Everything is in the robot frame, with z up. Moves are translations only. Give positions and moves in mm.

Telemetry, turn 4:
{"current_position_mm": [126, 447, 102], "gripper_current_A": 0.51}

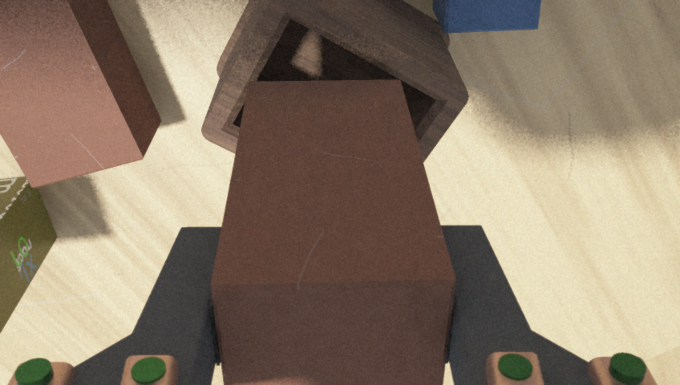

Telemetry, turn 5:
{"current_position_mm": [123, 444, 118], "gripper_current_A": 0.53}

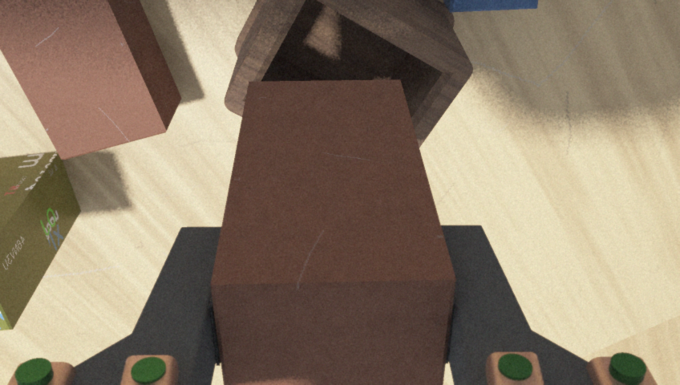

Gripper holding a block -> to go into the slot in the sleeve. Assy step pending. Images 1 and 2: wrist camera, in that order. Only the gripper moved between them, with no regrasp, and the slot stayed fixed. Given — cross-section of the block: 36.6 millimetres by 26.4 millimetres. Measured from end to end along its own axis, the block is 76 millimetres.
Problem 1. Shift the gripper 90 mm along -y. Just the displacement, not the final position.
[0, -90, 0]
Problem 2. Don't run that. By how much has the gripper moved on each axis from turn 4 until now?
[-3, -3, 16]
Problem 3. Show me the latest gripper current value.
0.53 A
